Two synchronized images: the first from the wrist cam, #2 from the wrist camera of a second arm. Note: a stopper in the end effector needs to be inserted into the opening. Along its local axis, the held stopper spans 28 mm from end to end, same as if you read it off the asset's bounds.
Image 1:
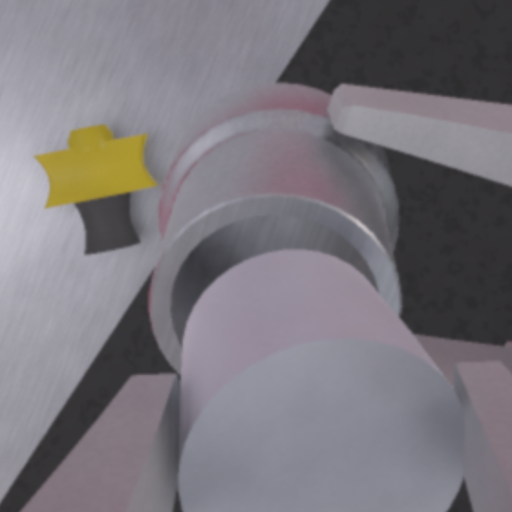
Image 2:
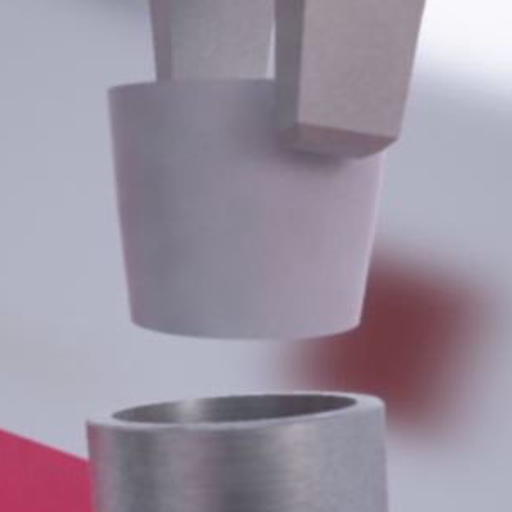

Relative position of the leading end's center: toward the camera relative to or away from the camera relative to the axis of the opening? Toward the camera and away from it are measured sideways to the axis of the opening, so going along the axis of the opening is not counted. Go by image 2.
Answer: Toward
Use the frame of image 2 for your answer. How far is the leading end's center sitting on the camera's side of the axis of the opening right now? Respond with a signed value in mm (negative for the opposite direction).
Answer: 1.3
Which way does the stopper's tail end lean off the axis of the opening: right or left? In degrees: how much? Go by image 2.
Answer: Right, 4°
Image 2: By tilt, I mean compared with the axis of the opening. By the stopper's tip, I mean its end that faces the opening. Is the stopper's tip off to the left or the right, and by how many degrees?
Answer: The left, 4°
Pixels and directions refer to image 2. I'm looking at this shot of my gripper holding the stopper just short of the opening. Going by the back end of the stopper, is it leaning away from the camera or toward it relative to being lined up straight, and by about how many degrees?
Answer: Toward the camera, 10°
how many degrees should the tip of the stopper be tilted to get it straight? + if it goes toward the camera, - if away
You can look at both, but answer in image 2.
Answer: +10°
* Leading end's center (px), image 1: (286, 342)
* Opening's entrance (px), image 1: (275, 310)
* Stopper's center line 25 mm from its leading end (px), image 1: (321, 451)
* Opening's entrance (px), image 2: (233, 407)
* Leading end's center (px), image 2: (244, 318)
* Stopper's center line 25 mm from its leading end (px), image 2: (247, 120)
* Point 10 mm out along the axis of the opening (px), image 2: (229, 333)
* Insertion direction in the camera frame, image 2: [0.06, 0.99, 0.12]
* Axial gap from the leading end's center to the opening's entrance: 12.0 mm
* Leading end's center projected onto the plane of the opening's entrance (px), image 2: (249, 407)
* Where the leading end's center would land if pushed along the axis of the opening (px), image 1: (287, 301)
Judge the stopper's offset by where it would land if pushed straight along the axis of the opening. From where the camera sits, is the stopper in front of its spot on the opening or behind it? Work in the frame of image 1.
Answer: in front
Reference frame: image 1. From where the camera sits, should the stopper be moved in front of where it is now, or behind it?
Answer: behind
